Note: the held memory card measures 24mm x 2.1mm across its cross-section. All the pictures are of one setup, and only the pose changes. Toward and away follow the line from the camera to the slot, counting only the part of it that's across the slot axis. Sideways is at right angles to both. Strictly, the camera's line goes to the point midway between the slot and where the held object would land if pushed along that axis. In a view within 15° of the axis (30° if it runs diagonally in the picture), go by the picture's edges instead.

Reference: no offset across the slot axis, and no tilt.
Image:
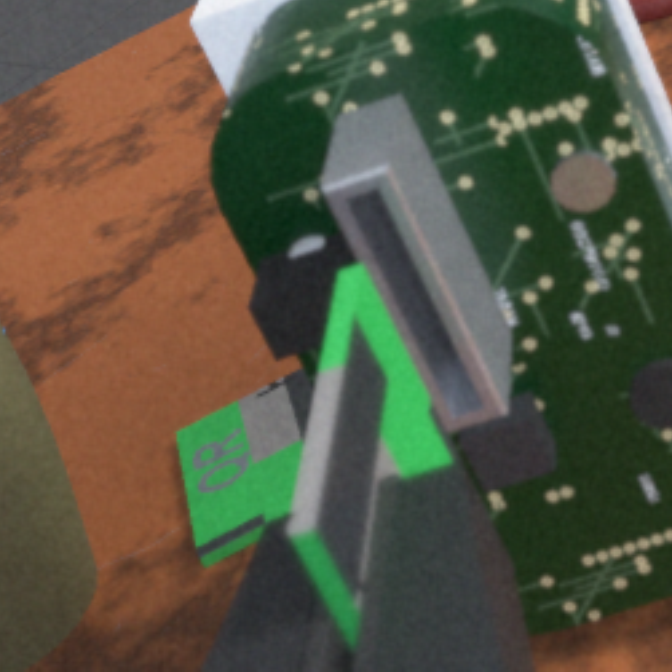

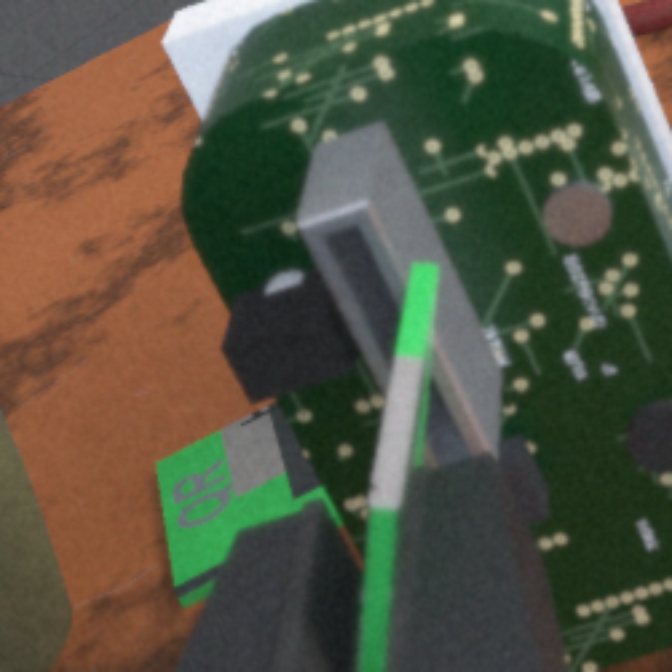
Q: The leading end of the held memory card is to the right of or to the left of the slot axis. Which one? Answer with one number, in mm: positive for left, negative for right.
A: -1.8
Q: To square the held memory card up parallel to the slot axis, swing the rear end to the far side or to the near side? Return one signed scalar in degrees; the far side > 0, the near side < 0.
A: 3
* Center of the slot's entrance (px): [399, 349]
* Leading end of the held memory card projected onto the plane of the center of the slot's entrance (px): [416, 381]
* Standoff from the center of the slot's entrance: 0.7 mm

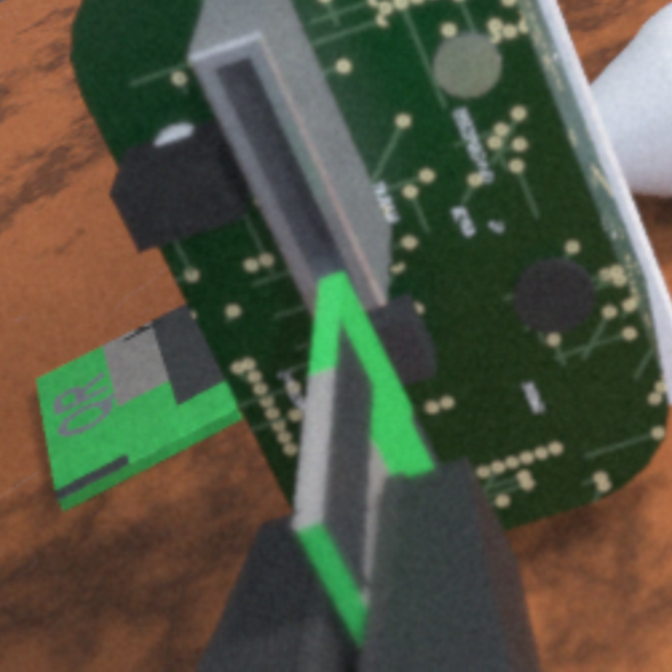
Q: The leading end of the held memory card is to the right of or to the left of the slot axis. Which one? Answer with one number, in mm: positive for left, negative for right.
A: -10.0
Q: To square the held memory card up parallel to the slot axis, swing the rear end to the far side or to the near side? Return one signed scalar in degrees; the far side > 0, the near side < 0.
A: 1
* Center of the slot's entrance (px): [290, 187]
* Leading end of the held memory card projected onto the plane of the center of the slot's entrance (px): [391, 337]
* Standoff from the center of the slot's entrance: 7.5 mm

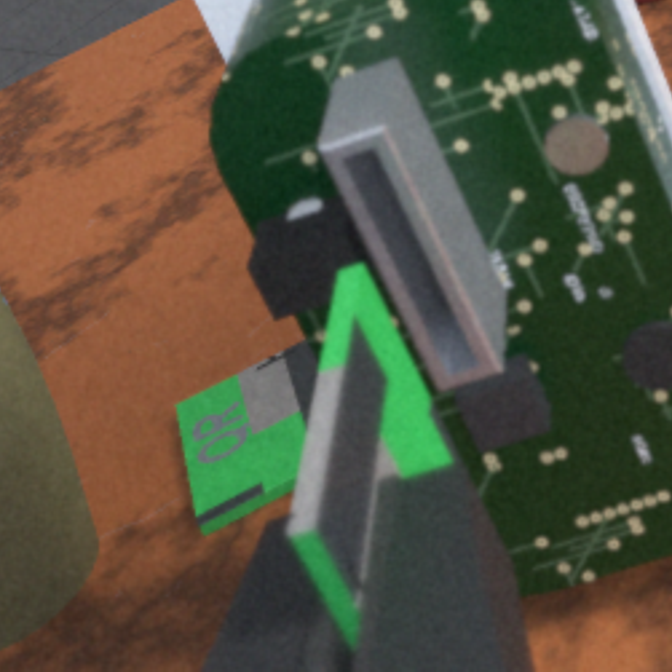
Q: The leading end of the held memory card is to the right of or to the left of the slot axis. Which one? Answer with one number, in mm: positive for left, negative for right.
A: -0.9
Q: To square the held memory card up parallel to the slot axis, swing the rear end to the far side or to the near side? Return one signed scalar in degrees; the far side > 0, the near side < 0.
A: 0
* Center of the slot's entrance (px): [412, 265]
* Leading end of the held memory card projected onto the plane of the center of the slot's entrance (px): [419, 282]
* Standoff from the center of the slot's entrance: 14.7 mm

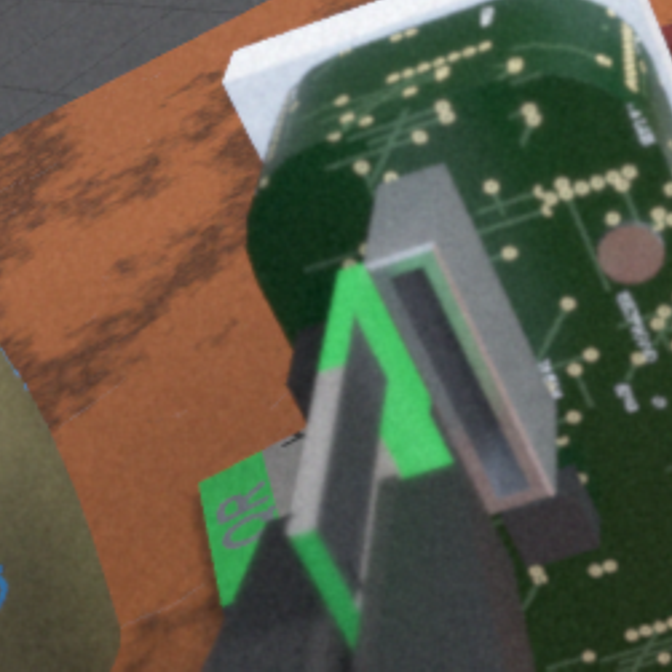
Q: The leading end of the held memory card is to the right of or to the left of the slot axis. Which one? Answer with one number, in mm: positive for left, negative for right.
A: 4.7
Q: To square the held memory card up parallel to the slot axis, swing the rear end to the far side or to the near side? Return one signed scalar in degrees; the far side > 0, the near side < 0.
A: 0
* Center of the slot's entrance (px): [462, 385]
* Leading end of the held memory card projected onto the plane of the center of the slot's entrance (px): [410, 354]
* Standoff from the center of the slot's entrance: 3.5 mm

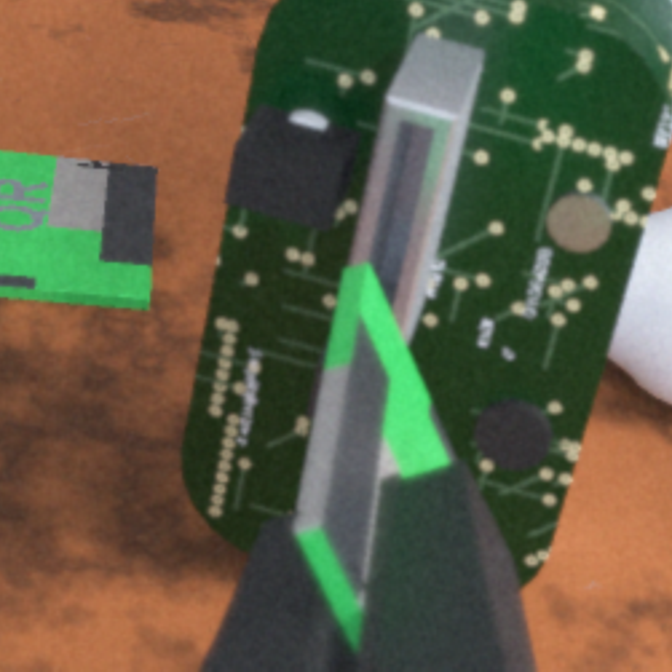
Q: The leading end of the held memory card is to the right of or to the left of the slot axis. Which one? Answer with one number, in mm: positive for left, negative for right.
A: -5.8
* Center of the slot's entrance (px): [390, 243]
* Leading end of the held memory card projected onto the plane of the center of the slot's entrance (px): [435, 303]
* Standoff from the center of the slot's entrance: 11.8 mm
